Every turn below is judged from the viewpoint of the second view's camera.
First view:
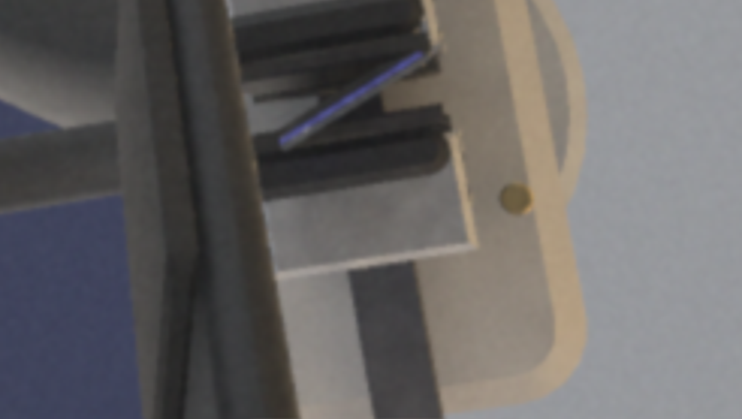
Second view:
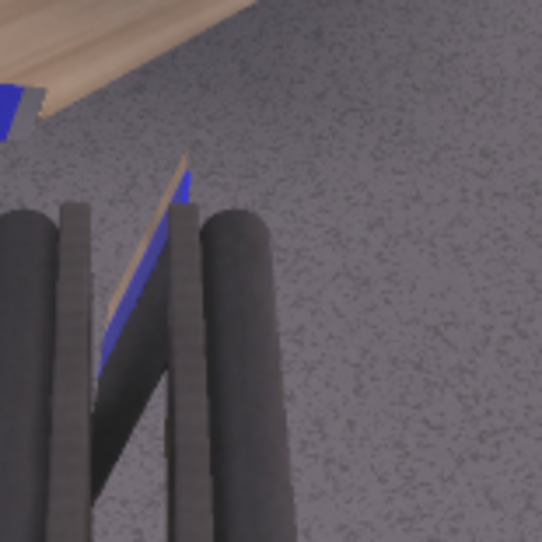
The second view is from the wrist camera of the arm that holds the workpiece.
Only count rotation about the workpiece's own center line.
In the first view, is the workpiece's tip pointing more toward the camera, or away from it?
toward
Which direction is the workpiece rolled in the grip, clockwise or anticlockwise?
clockwise
